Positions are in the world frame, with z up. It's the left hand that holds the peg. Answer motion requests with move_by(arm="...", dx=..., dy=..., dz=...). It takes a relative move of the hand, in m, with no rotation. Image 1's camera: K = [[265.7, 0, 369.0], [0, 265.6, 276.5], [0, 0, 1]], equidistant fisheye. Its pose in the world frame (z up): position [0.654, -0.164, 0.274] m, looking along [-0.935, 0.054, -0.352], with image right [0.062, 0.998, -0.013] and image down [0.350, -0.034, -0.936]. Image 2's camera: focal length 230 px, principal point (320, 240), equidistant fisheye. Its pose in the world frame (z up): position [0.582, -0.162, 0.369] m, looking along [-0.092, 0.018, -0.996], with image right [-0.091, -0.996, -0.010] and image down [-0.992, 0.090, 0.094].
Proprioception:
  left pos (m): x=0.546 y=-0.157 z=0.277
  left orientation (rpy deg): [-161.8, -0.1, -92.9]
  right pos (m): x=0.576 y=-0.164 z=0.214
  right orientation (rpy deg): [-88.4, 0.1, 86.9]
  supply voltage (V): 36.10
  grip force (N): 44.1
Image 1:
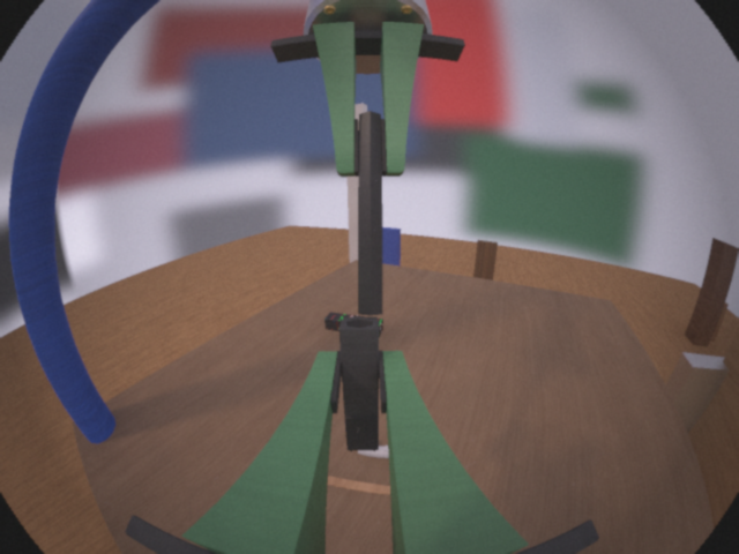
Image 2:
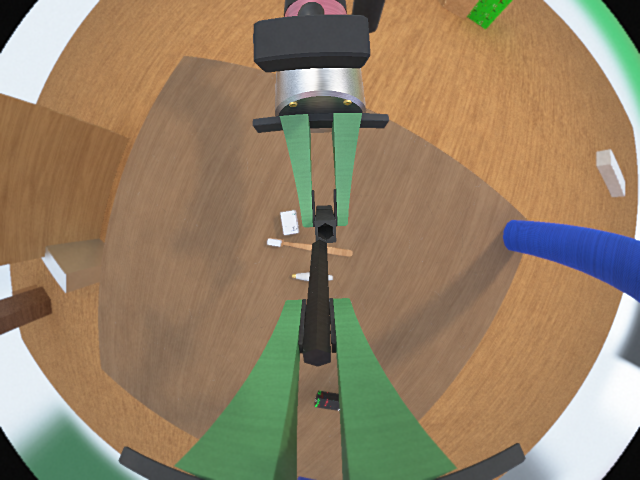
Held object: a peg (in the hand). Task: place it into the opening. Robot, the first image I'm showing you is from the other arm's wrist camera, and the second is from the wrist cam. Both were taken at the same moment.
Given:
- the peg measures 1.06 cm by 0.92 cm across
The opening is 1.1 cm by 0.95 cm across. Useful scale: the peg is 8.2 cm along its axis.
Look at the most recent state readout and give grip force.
44.1 N
